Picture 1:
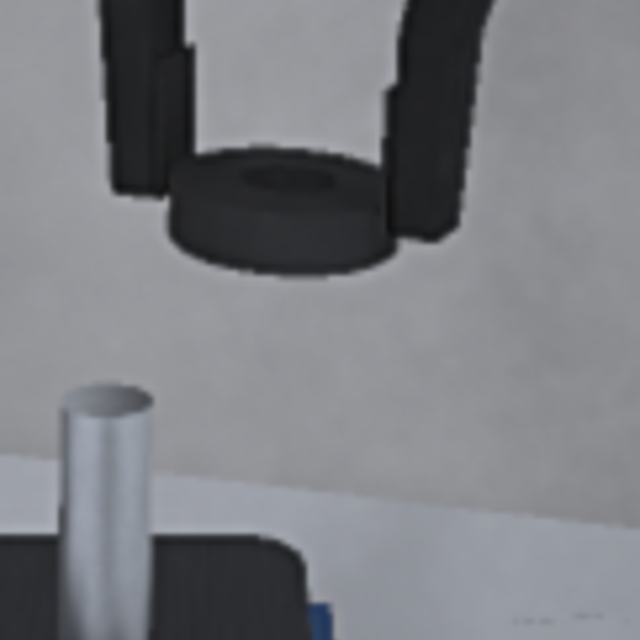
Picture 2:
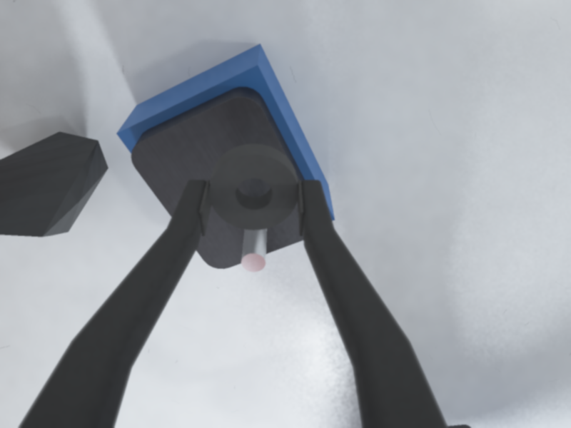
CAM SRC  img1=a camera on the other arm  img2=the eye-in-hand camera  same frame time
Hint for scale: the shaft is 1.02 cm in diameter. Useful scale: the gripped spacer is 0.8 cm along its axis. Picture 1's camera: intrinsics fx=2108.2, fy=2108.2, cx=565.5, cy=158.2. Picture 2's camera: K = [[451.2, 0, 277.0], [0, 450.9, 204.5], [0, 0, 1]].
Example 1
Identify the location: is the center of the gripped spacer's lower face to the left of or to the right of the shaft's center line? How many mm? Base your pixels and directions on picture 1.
right, 20.4 mm
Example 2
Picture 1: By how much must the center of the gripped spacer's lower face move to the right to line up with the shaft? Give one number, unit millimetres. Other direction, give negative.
-20.4
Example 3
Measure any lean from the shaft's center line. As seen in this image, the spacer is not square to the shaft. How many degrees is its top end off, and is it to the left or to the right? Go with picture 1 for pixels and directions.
2 degrees, to the right
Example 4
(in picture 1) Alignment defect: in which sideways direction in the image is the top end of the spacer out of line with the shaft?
Right
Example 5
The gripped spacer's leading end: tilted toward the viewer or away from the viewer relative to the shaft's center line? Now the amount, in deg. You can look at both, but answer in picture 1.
away, 1°
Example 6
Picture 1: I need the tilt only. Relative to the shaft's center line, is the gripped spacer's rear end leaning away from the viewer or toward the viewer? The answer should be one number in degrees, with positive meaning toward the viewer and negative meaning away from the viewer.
1
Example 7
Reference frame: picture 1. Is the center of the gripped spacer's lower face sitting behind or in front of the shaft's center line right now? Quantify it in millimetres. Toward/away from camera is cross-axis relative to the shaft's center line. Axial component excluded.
behind, 38.1 mm
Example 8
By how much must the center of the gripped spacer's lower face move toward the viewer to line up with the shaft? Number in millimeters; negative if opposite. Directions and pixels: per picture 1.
38.1
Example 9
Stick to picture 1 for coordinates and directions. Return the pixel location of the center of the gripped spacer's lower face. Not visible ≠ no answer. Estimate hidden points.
[284, 239]
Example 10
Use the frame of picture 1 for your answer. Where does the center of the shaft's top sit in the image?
[107, 400]
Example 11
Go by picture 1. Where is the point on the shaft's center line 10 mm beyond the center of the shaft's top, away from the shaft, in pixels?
[108, 315]
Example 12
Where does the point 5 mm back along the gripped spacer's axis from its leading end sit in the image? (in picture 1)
[286, 202]
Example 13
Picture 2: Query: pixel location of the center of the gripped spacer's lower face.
[254, 182]
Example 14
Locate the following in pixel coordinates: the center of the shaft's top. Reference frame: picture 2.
[253, 262]
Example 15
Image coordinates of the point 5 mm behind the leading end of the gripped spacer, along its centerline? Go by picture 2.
[254, 189]
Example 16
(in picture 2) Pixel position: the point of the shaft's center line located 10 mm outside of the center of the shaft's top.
[252, 279]
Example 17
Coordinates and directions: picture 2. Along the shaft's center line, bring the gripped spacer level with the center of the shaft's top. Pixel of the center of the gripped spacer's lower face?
[255, 172]
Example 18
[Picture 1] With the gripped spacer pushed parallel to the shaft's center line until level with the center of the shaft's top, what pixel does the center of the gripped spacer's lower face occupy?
[282, 291]
